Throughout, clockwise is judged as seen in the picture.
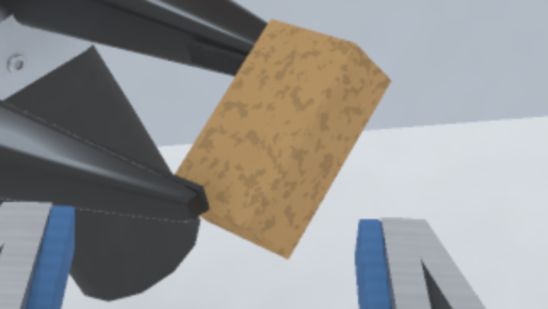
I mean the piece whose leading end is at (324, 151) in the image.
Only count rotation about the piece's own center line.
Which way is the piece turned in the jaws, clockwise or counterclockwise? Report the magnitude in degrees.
29.7 degrees counterclockwise

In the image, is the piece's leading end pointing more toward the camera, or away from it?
Toward

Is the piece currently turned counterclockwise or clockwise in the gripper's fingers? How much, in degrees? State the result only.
29.7 degrees counterclockwise
